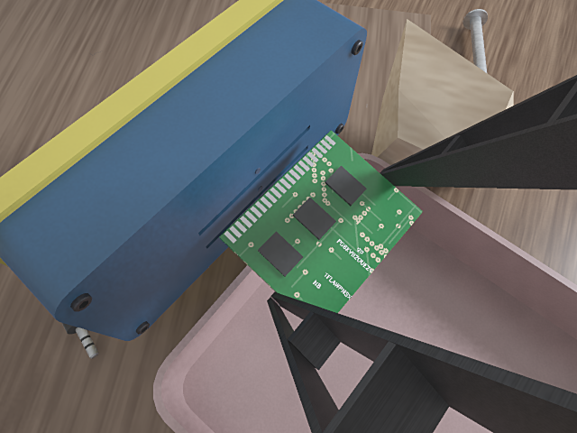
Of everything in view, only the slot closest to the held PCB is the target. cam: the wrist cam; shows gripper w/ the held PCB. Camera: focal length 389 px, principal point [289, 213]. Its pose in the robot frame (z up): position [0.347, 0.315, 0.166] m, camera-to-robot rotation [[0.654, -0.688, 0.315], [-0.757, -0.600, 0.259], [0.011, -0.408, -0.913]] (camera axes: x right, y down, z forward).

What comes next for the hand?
Tilt the held PCB's rear end 5° toward the top of the picture and 9° to the near side, pivoting on its leading end. Shift the held PCB 2.8 mm toward the bottom of the picture. Then guide it straight in.
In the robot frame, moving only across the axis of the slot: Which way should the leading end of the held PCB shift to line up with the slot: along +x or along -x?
-x
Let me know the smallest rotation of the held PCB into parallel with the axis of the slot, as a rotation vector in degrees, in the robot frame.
[-10, 0, 1]
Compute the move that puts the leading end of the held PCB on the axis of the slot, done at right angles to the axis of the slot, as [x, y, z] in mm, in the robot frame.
[-2.6, 0.0, -1.0]
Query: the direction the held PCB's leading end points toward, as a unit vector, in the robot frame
[0.02, 0.98, 0.18]
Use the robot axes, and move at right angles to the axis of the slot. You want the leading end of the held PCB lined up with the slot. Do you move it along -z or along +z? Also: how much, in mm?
1.0 mm -z
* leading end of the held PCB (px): [278, 180]
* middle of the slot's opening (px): [258, 177]
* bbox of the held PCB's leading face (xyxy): [220, 130, 330, 236]
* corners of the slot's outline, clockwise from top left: [198, 233], [310, 124], [309, 128], [199, 236]
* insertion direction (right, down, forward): [-0.76, -0.60, 0.26]
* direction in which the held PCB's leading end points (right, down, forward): [-0.73, -0.68, 0.10]
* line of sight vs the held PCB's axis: 80°
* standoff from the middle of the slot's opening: 5.6 mm
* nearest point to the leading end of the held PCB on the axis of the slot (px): [272, 188]
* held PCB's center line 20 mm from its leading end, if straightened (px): [332, 222]
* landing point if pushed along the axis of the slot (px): [263, 169]
